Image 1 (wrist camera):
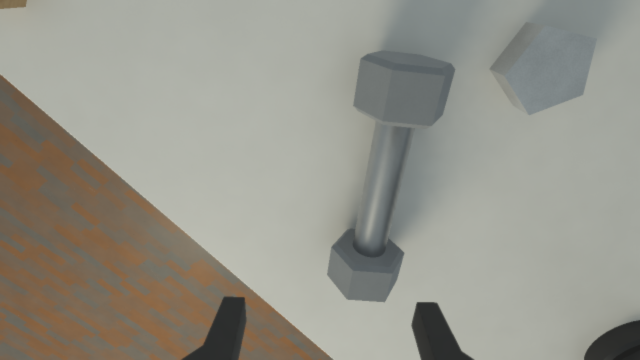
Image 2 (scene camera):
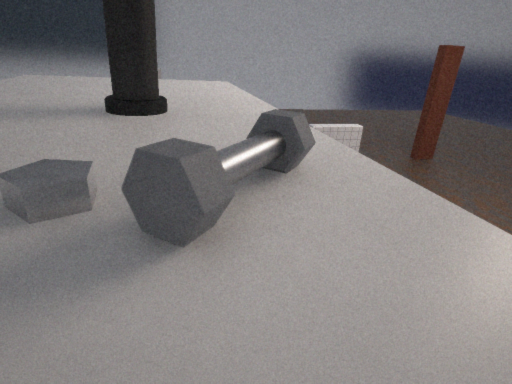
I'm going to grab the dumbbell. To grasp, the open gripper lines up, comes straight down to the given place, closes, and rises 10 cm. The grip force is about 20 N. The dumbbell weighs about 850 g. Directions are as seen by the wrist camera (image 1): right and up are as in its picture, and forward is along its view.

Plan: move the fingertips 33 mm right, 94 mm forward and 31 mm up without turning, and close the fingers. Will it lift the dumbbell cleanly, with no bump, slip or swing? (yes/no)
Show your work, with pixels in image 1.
Open fingertips: [328, 206] and [427, 210]
Their height above the table: 43 mm
Way in: clear.
Between the pads: nothing. They close 7 mm short of it.
Answer: no
